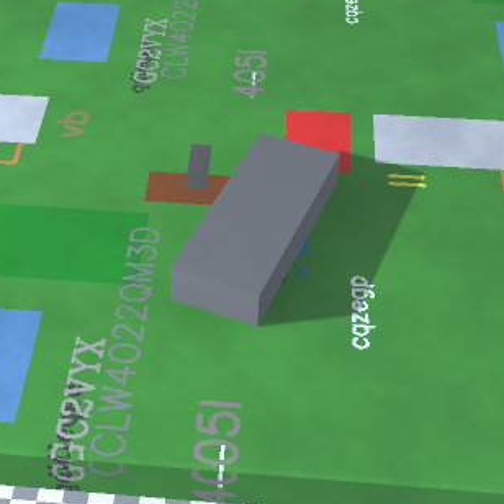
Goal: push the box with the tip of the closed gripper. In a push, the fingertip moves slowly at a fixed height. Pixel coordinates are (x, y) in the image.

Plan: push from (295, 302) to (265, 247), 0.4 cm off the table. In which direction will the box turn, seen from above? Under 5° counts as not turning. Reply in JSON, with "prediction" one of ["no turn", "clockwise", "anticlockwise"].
{"prediction": "clockwise"}
